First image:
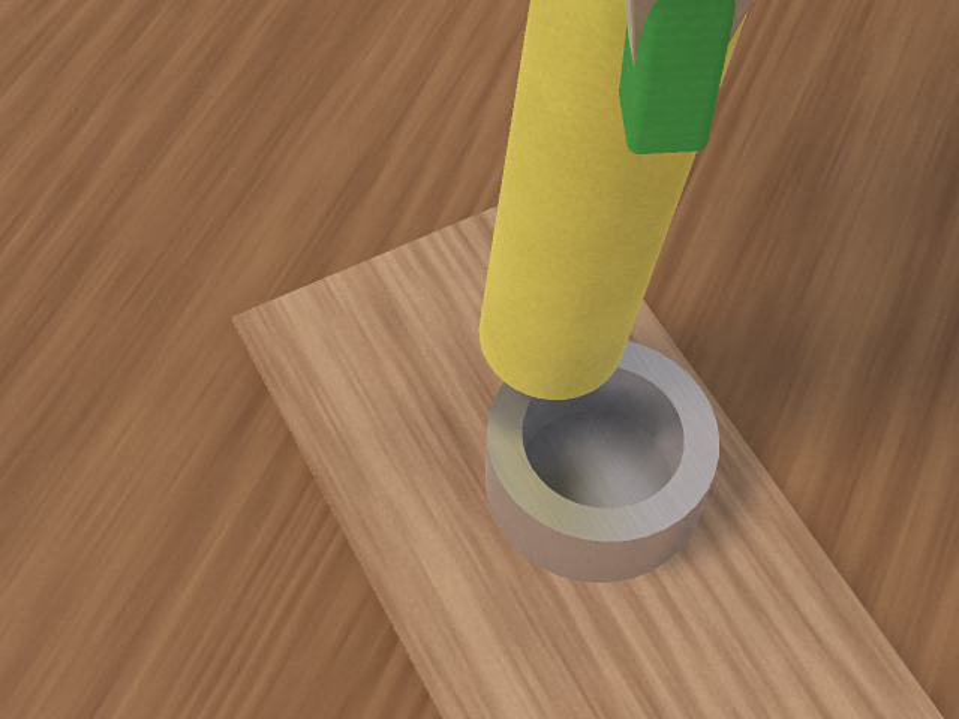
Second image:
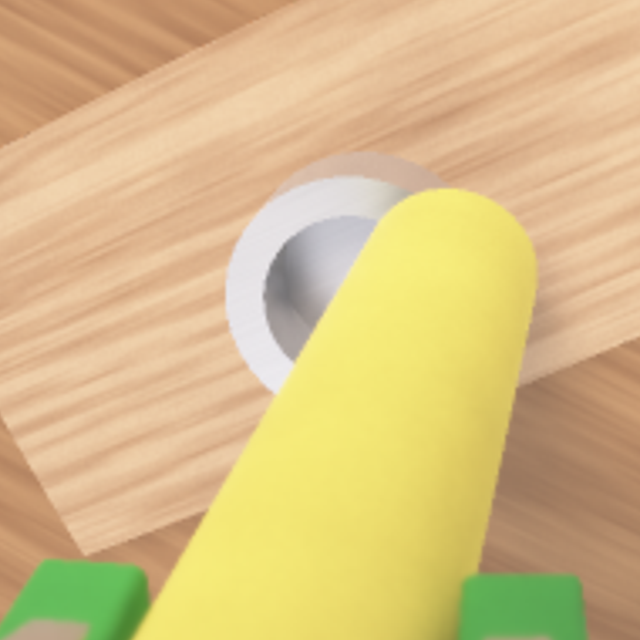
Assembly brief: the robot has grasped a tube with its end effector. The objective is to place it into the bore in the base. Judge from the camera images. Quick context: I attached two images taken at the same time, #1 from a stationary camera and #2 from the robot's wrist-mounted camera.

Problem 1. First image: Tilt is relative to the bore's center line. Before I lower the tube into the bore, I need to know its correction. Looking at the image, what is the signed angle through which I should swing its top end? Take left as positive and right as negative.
4°

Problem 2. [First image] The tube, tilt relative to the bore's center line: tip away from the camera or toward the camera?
Away

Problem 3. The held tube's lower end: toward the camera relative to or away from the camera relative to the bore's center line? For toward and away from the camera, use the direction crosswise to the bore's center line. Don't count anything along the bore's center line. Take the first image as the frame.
Away
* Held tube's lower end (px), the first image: (551, 334)
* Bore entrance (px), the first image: (603, 434)
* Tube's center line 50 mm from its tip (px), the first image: (598, 154)
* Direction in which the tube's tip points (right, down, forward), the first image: [-0.07, 0.46, 0.89]
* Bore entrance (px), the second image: (352, 304)
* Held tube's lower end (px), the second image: (450, 272)
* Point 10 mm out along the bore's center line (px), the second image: (343, 327)
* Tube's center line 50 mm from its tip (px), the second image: (383, 444)
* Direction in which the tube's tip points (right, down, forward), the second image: [0.08, -0.26, 0.96]
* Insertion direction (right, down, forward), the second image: [0.01, -0.21, 0.98]
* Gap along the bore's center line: 8.1 mm
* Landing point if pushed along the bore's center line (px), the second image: (454, 255)
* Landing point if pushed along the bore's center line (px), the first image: (548, 360)
